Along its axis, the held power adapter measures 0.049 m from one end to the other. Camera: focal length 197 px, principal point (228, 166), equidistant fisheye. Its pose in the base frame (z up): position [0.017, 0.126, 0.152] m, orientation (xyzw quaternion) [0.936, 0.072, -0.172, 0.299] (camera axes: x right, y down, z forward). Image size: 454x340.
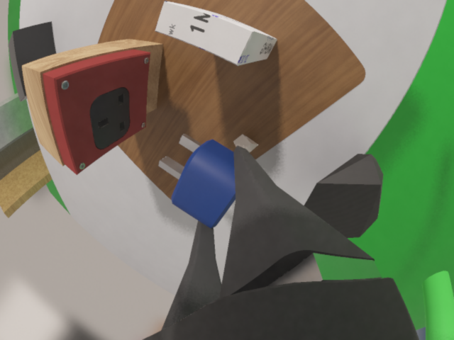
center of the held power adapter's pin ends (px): (168, 156)
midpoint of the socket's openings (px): (111, 118)
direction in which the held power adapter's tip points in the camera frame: [-0.85, -0.53, 0.03]
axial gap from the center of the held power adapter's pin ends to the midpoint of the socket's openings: 47 mm
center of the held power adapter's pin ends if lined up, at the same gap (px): (164, 143)
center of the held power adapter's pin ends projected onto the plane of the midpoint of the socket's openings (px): (118, 131)
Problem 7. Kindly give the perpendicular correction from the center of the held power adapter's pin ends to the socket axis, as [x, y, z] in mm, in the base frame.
[2.9, 12.6, 5.5]
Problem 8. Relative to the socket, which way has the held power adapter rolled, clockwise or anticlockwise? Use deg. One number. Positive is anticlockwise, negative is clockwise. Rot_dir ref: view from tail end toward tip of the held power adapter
-13
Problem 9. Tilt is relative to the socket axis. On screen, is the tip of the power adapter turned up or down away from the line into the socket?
up
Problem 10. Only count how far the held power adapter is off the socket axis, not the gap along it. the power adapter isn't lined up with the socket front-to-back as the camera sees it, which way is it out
back, away from the camera
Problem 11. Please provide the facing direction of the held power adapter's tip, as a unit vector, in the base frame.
[-0.92, 0.39, 0.00]
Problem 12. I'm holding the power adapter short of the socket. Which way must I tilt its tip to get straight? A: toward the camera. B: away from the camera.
B
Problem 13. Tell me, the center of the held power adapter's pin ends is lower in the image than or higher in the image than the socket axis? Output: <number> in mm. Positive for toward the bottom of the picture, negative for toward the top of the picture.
6
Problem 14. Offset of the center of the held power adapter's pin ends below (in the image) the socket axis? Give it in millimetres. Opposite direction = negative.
6
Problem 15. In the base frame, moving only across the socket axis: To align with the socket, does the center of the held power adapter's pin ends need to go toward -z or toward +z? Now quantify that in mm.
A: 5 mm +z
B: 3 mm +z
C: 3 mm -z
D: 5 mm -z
A
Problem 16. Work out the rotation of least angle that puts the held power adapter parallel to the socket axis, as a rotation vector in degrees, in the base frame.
[0, 0, 10]
